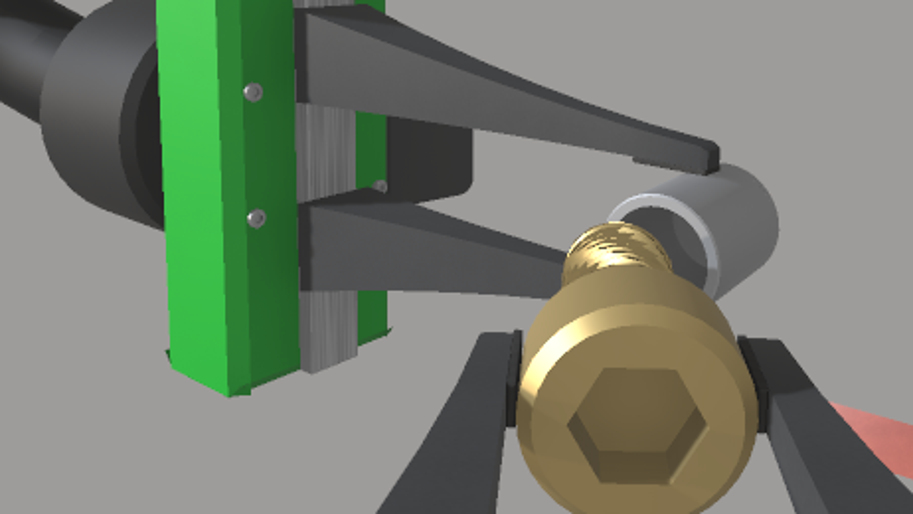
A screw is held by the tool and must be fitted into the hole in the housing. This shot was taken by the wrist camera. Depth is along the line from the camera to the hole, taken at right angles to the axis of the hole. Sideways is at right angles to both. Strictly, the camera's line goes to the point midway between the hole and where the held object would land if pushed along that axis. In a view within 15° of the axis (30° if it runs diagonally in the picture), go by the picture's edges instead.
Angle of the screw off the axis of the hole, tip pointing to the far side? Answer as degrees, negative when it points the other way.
26
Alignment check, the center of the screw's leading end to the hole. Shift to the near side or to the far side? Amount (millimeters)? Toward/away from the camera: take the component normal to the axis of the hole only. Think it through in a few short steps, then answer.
Tip at (616, 272), hole at (657, 259)
Gap along the axis ≈ 10.4 mm
Pushed straight in, it lands at (642, 257)
Its miss has a component of 11.1 px to the far side
Scale that way ≈ 4.52 px/mm
Offset = 11.1 / 4.52 = 2.5 mm
=> near side, 2.5 mm
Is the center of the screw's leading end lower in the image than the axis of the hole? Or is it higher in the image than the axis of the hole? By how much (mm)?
higher, 1.7 mm
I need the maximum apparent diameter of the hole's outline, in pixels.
111 px
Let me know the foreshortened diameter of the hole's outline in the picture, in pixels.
93 px
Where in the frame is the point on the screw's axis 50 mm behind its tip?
(634, 400)
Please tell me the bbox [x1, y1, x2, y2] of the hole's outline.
[609, 206, 707, 312]
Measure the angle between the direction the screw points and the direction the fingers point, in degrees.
0 deg
